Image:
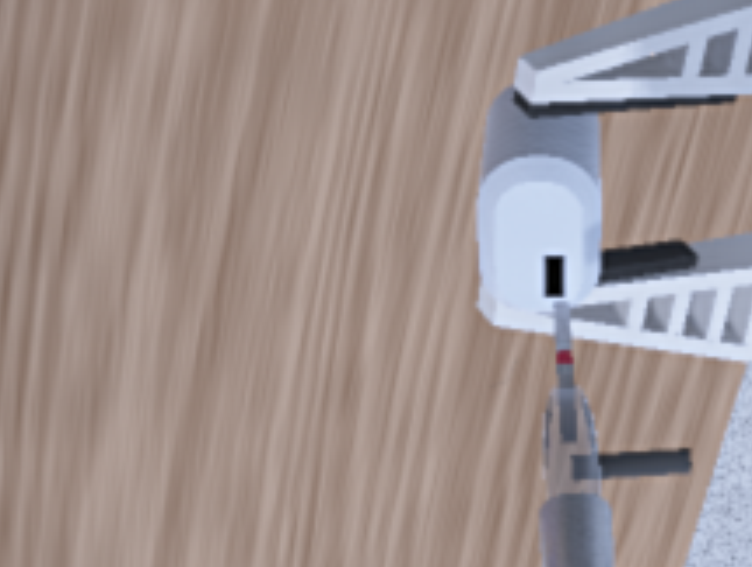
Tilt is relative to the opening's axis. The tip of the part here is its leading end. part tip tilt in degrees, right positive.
-2
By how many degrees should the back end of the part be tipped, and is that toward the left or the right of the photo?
2°, toward the left.
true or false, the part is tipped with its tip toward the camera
false
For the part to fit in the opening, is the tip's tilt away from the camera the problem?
Yes
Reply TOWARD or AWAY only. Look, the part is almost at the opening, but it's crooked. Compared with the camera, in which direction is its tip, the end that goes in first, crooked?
AWAY
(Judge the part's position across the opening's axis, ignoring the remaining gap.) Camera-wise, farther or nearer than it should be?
Nearer
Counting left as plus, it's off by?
-0.9 mm
